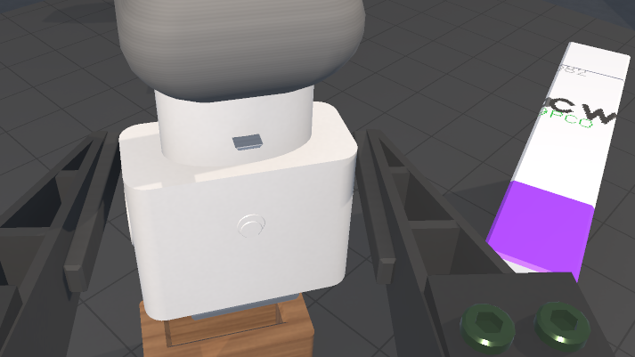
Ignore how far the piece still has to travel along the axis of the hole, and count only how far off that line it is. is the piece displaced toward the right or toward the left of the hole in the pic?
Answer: toward the right

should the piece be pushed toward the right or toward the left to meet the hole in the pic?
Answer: toward the left

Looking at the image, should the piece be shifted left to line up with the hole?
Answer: Yes

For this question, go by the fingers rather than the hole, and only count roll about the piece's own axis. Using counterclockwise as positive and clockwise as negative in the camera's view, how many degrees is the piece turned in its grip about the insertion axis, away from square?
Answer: +13°

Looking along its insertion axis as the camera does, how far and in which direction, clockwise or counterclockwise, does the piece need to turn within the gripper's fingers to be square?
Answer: It needs to turn 13° clockwise in the fingers.

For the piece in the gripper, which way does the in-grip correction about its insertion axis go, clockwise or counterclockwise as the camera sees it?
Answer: clockwise
